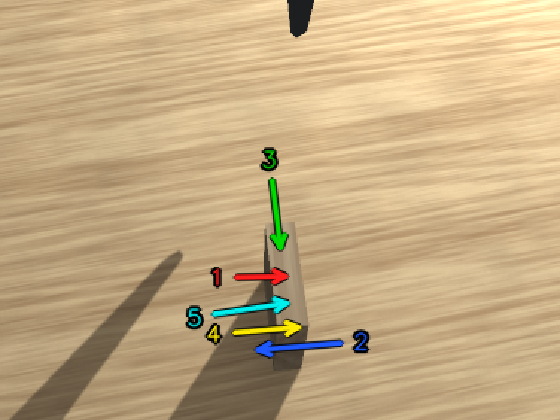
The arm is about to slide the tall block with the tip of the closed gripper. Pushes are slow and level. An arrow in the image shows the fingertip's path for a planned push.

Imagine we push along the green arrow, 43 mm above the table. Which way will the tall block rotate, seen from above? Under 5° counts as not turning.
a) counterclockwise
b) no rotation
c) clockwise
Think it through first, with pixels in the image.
The push goes from [272, 180] to [280, 247].
In the image, it goes mostly down.
The center of mass is at [283, 298]. Projected to the push's height, it's at [284, 289].
The push's line passes through the center of mass.
Pushing down, through the center of mass, slides it with almost no turn.
Answer: b
